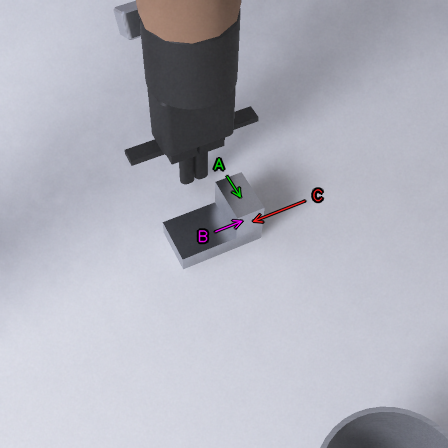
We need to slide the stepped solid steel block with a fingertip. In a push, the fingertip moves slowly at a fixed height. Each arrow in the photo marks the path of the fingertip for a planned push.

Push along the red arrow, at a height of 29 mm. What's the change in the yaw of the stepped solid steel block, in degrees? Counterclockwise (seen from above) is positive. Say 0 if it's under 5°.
-21
